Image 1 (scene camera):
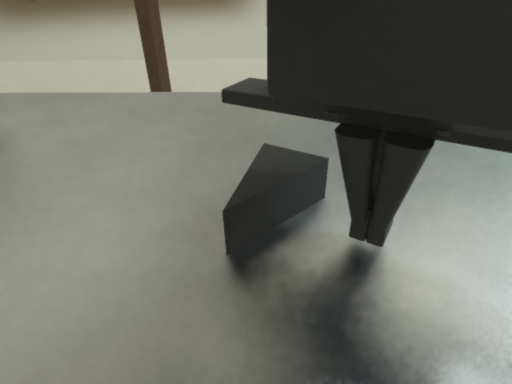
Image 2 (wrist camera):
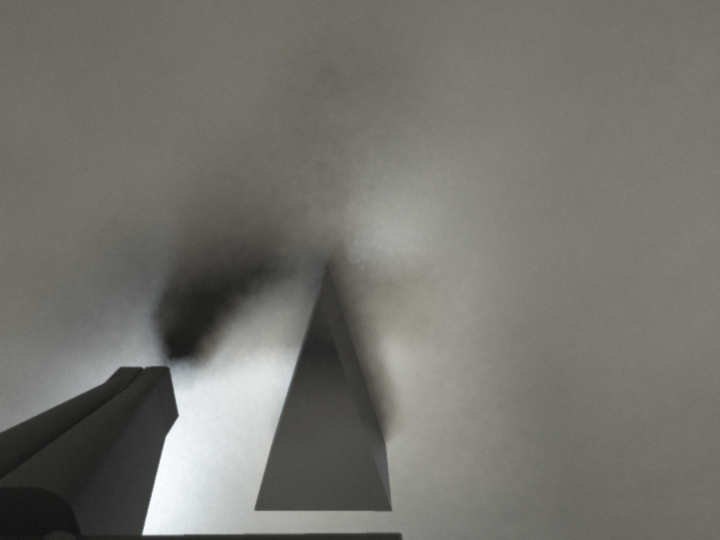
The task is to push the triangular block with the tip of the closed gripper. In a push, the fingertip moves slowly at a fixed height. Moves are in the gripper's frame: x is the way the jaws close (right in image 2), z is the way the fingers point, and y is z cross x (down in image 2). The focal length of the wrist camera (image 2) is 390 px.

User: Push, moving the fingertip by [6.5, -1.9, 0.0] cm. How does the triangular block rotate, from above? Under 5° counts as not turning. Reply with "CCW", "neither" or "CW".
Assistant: CW
